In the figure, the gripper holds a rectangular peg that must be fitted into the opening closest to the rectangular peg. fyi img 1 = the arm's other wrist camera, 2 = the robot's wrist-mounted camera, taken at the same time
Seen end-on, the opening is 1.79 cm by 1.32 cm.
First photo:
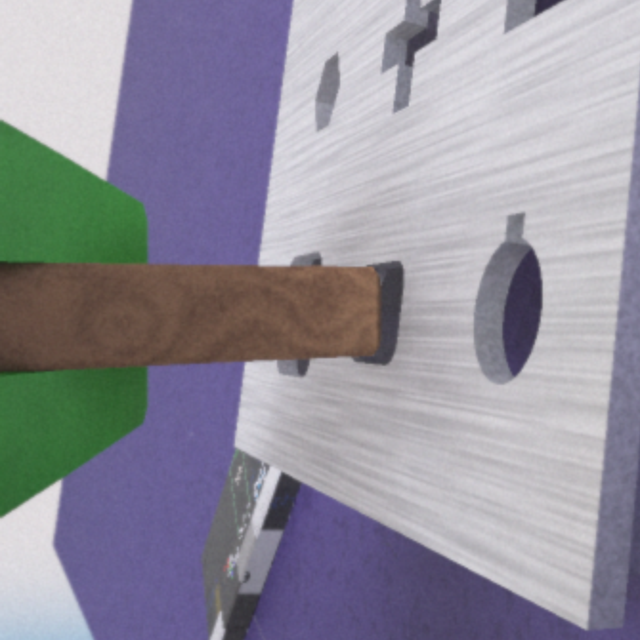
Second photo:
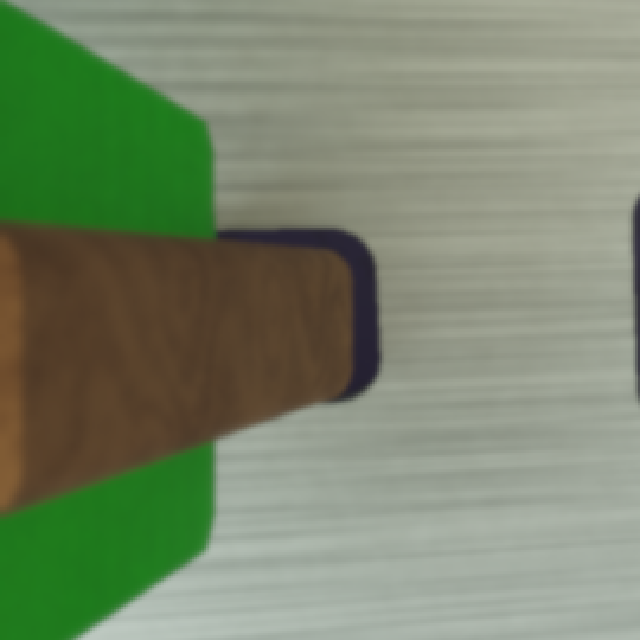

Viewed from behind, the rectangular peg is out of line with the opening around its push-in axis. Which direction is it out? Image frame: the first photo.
Clockwise
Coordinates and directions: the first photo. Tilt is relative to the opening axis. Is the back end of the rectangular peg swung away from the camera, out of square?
No
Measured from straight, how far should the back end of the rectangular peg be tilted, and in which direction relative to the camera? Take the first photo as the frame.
3°, away from the camera
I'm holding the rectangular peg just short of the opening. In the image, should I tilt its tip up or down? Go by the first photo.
Down
